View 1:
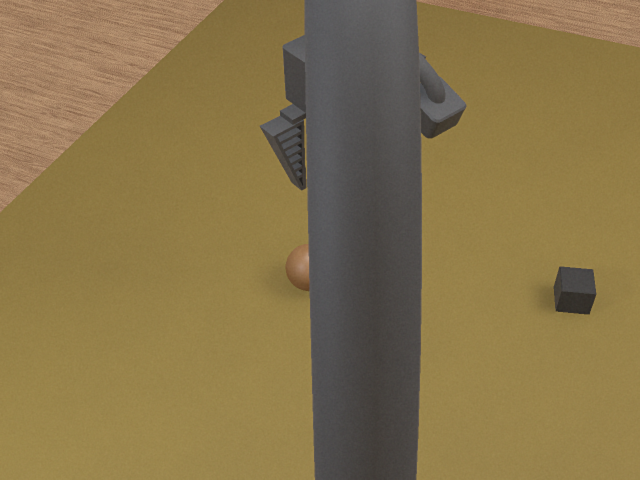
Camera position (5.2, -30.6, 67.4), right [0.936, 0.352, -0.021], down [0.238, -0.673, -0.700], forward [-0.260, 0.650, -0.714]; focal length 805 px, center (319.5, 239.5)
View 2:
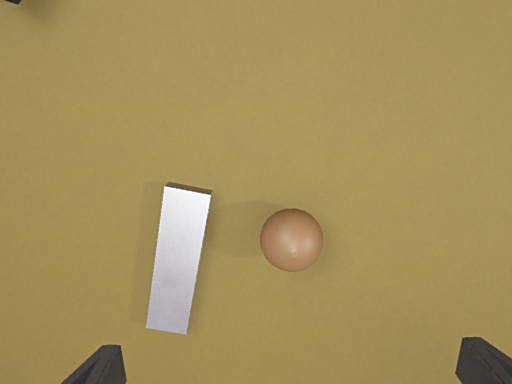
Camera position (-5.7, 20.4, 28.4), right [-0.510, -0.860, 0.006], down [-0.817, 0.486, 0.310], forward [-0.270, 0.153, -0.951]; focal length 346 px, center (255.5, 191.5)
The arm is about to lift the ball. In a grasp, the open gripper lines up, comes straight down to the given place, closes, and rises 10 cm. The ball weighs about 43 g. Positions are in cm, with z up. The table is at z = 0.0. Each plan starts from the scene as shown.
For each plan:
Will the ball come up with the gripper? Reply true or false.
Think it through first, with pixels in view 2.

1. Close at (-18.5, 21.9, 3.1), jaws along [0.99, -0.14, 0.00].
Open fingertips: (295, 174) and (340, 287)
Their height above the table: 3.1 cm
Way in: clear.
The fingers overlap it by 1.5 cm from their tips.
They meet a corner or a slope.
That's too steep for friction to hold.
Answer: false

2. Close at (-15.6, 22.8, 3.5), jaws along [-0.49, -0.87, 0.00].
Open fingertips: (222, 213) and (361, 210)
Their height above the table: 3.5 cm
Way in: clear.
The fingers overlap it by 0.6 cm from their tips.
They meet a corner or a slope.
That's too steep for friction to hold.
Answer: false

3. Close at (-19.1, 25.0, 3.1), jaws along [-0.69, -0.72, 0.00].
Open fingertips: (224, 243) and (350, 270)
Their height above the table: 3.1 cm
Way in: clear.
The fingers overlap it by 2.0 cm from their tips.
Width at the pads: 4.7 cm
Once gripped, the pads press on it about 20° from head-on.
Weight: about 43 g
Center of mass: (291, 239), 1.4 cm horizontally from the middle of where it's gripped
The pads can hold that.
Answer: true

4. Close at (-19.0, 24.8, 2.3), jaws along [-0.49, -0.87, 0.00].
Open fingertips: (225, 252) and (352, 249)
Their height above the table: 2.3 cm
Way in: clear.
The fingers overlap it by 2.8 cm from their tips.
Width at the pads: 5.0 cm
Once gripped, the pads press on it about 10° from head-on.
Weight: about 43 g
Center of mass: (291, 239), 1.2 cm horizontally from the middle of where it's gripped
The pads can hold that.
Answer: true
